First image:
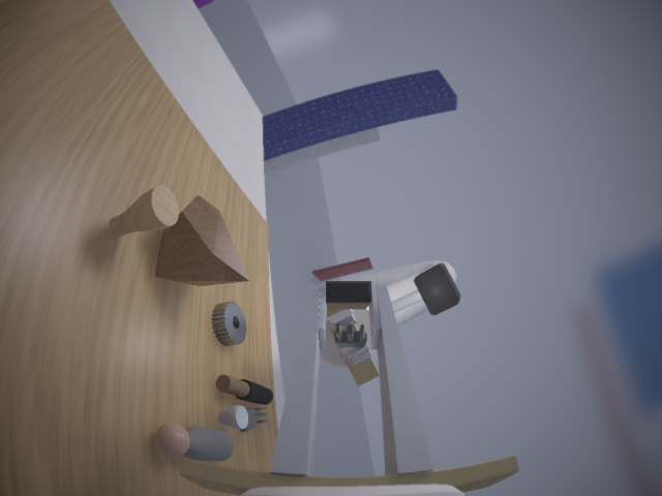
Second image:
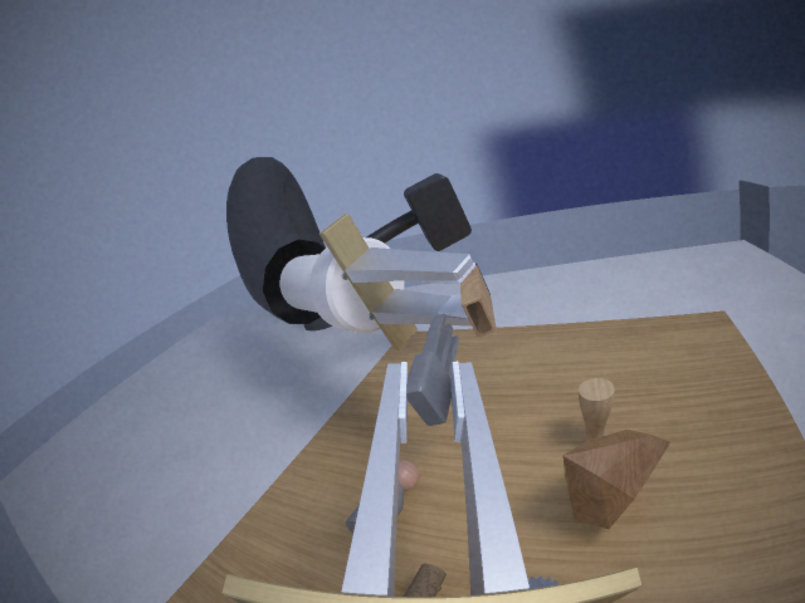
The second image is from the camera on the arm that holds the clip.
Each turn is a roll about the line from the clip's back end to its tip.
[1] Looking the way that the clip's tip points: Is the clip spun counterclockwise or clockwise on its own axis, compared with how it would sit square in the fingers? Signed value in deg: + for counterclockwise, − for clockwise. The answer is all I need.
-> 29
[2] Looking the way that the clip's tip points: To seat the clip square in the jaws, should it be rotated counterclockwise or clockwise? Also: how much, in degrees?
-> Clockwise, 29°
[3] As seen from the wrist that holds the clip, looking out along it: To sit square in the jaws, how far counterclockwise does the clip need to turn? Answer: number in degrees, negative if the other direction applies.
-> -29
